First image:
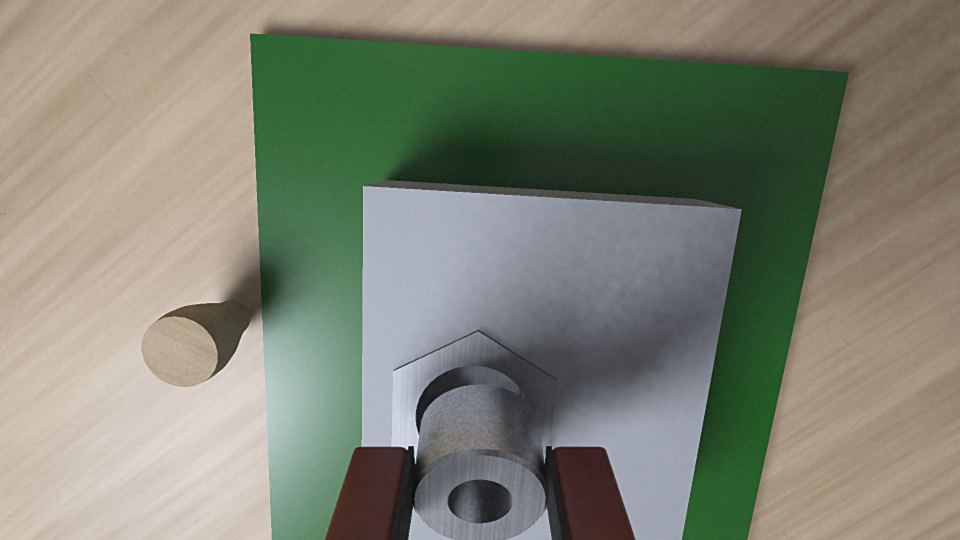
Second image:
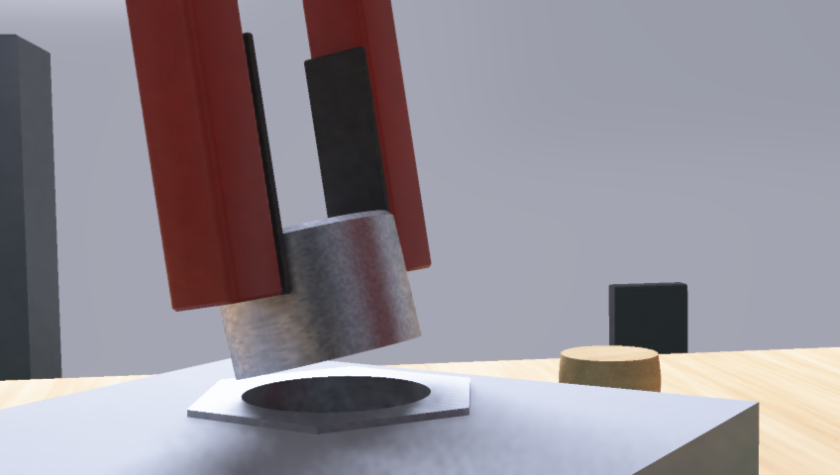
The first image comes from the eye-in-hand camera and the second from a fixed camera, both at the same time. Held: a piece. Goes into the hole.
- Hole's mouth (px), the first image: x=472, y=418
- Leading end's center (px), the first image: x=479, y=430
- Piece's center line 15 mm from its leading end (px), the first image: x=480, y=475
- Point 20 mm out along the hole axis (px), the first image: x=471, y=460
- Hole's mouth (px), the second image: x=336, y=392
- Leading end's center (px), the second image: x=329, y=357
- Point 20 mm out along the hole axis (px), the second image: x=334, y=279
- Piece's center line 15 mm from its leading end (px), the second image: x=310, y=273
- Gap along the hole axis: 6.6 mm
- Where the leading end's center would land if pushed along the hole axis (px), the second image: x=330, y=394
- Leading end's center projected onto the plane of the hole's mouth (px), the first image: x=479, y=418
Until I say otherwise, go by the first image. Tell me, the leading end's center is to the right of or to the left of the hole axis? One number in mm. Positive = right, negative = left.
2.1
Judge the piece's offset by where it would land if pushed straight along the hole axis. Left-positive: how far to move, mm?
2.1 mm
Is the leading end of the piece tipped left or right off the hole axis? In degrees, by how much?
0.3° left
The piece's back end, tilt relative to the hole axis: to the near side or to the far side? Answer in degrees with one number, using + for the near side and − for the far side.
-14.1
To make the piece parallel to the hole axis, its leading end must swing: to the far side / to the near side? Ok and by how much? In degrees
14.1° to the far side
